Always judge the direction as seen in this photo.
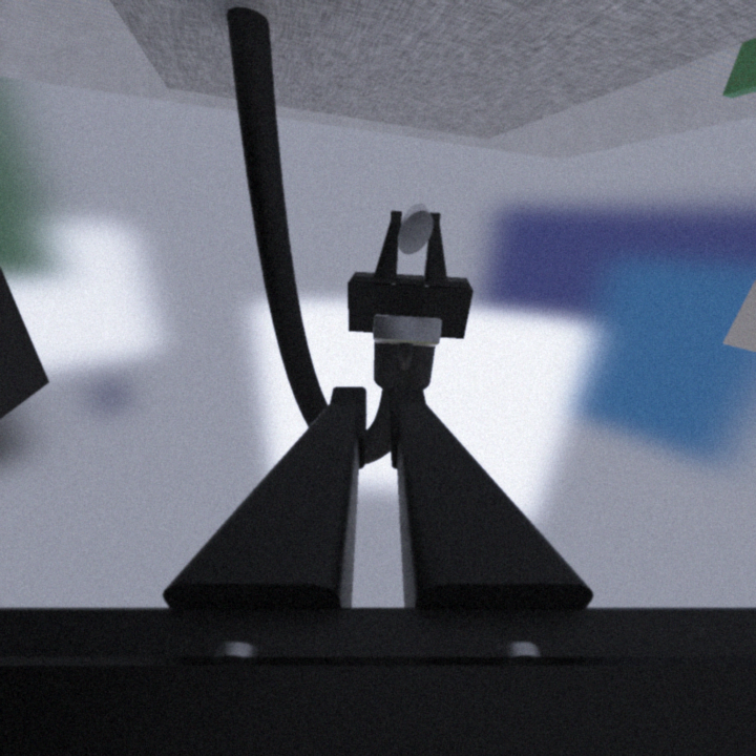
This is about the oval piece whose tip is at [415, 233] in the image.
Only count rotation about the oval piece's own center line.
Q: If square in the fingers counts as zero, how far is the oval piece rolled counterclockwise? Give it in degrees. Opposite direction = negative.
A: -30

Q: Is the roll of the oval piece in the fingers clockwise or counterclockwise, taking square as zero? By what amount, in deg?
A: clockwise, 30°
